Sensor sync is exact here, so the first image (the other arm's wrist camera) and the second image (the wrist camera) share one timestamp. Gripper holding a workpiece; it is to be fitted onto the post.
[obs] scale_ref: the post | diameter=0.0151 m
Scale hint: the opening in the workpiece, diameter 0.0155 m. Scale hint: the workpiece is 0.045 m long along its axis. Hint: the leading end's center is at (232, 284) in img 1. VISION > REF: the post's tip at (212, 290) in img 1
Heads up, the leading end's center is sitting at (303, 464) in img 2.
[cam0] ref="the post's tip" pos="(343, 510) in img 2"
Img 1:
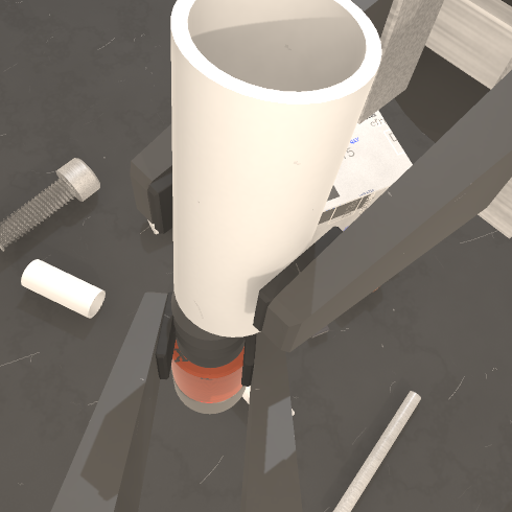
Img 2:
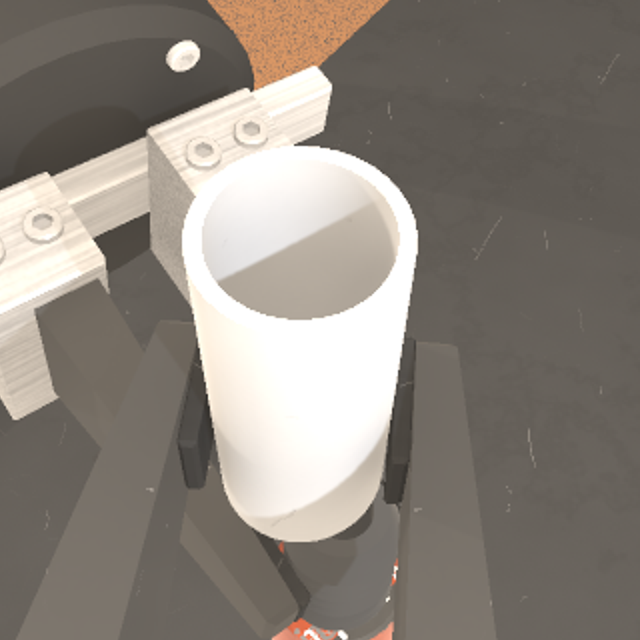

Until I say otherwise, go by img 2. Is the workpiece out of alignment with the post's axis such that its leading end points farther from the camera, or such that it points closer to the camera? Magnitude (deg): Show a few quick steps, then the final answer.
If it were straight, the workpiece would be seen about 27° from end-on
It's seen about 23° from end-on
Its tail end leans 27 - 23 = 4° closer to the camera, so its leading end points farther from the camera
Answer: 4 degrees farther

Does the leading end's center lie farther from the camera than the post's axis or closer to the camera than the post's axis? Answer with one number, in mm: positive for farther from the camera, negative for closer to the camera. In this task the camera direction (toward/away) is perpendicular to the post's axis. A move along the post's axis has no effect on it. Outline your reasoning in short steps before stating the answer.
Img 2: leading end at (303, 464), post at (343, 510)
Img 1: leading end at (232, 284), post at (212, 290)
Let g be the gap along the axis, d the offset away from img 2's camera, and s the offset to the right in img 2
s ≈ -5.1 mm
In img 2 it looks 4.8 mm out along the axis: 0.41 g + 0.91 d + 0.04 s = 4.8
In img 1 it looks 1.0 mm out along the axis: 0.43 g - 0.65 d + 0.63 s = 1.0
Solving: g = 10.8 mm, d = 0.6 mm
Answer: 0.6
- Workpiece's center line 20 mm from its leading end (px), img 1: (246, 207)
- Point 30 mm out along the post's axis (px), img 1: (213, 189)
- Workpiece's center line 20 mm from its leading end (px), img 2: (302, 383)
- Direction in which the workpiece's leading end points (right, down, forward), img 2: [-0.10, 0.59, 0.80]
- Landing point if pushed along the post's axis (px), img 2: (302, 504)
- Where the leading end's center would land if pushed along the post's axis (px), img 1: (230, 311)

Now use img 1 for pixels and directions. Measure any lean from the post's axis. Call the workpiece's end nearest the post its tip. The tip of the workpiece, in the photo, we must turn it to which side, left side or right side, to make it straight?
right
